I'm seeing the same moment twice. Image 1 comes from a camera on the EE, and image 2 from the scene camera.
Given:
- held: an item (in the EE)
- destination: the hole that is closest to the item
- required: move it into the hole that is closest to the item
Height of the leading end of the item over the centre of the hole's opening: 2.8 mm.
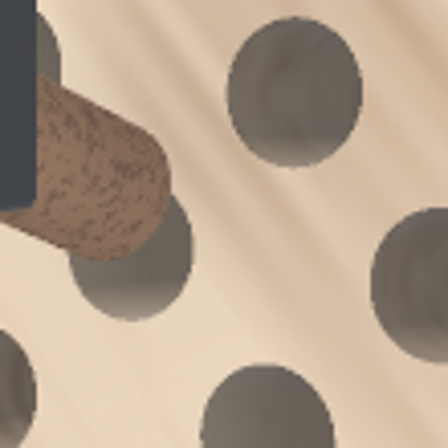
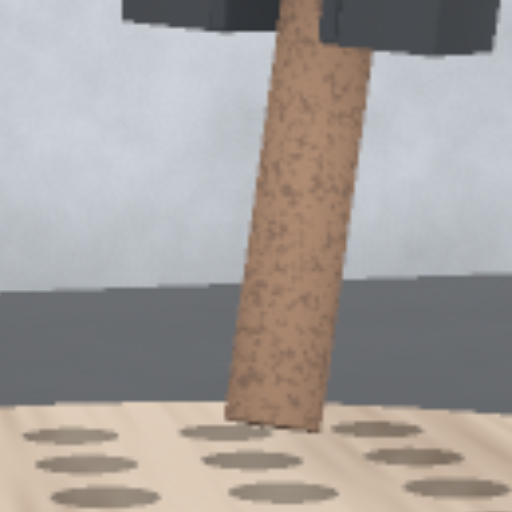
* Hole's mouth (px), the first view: (129, 247)
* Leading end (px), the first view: (107, 191)
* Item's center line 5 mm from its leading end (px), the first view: (69, 172)
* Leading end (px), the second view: (272, 426)
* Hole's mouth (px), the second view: (252, 460)
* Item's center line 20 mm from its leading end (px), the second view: (300, 218)
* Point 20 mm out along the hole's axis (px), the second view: (254, 248)
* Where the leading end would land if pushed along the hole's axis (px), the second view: (271, 454)
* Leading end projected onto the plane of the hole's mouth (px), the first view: (129, 190)
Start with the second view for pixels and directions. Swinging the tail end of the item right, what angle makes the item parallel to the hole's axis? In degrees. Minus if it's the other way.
-7
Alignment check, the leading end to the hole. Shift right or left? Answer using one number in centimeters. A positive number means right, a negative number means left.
-0.2
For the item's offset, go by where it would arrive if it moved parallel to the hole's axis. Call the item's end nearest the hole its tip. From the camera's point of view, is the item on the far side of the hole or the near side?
The far side
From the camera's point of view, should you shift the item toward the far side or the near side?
The near side
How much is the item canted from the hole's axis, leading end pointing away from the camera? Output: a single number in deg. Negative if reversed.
-12
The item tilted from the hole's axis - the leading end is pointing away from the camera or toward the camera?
Toward
